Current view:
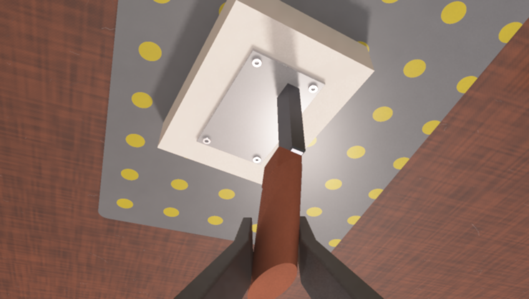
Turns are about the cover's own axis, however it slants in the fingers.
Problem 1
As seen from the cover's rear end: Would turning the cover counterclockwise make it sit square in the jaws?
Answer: yes

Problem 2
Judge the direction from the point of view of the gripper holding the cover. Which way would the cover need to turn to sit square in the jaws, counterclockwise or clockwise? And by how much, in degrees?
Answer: counterclockwise, 27°

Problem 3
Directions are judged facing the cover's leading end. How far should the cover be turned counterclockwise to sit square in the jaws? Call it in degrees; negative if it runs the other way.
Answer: -27

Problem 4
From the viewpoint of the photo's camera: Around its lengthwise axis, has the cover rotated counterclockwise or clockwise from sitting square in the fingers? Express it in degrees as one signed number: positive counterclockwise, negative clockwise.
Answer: -27
